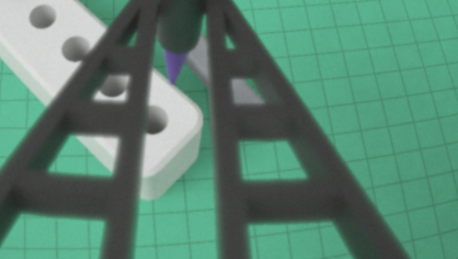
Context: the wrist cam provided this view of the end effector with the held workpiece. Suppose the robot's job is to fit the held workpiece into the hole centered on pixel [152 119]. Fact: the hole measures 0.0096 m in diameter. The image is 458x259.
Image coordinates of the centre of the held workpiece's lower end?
(172, 82)

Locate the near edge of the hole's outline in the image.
(153, 134)

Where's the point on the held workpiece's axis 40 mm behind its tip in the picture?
(181, 12)

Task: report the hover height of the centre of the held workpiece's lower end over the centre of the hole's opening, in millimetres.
11 mm

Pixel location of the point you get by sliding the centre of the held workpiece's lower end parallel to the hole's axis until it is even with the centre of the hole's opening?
(172, 97)

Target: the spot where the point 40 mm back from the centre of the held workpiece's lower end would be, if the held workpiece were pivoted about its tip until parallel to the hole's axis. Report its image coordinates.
(172, 11)

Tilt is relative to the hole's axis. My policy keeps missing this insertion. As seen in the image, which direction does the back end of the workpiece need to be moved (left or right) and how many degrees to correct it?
Left, 2.9 degrees

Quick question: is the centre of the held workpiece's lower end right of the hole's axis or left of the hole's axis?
right

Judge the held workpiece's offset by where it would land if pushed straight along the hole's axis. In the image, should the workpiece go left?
Yes

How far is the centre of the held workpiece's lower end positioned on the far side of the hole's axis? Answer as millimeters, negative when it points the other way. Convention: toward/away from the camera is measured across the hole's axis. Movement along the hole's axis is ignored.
7

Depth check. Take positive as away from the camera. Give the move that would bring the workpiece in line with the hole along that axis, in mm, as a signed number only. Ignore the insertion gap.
-7

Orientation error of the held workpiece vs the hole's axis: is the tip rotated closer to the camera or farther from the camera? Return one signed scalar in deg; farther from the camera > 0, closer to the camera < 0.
0.4
